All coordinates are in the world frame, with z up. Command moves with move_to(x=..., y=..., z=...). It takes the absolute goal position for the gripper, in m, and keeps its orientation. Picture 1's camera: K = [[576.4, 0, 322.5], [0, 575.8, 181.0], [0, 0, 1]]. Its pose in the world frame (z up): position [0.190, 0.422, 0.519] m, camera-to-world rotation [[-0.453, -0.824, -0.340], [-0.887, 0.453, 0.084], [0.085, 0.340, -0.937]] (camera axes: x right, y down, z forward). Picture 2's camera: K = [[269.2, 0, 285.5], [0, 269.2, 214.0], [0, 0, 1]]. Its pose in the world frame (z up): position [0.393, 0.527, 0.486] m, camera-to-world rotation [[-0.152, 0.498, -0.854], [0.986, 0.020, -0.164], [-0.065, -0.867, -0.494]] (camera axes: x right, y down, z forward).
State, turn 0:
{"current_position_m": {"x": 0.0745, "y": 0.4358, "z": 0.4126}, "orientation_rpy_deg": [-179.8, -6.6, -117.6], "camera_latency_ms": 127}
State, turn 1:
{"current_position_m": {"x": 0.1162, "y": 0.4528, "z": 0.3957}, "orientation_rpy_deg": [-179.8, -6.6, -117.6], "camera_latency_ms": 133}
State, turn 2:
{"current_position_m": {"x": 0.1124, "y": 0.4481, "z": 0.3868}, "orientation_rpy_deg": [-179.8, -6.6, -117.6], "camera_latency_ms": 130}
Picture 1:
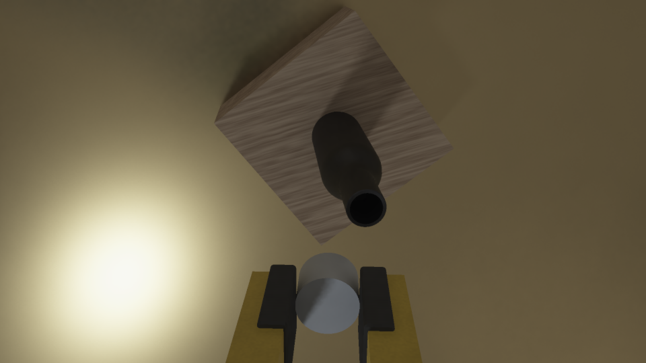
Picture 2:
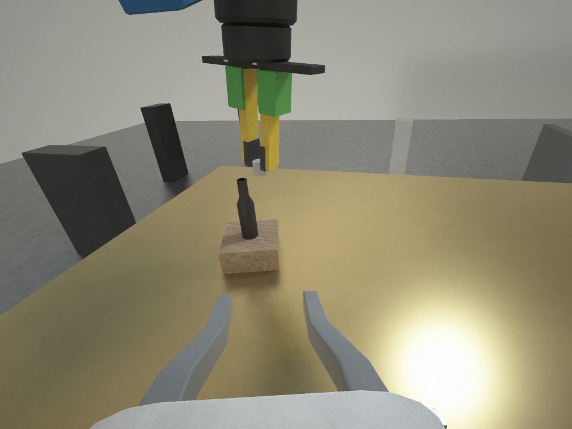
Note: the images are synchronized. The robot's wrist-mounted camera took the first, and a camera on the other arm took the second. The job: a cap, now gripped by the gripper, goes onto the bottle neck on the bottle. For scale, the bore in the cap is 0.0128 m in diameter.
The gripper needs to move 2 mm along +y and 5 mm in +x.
move_to(x=0.1174, y=0.4501, z=0.3868)

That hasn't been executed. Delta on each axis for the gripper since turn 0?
{"x": 0.0379, "y": 0.0123, "z": -0.0258}
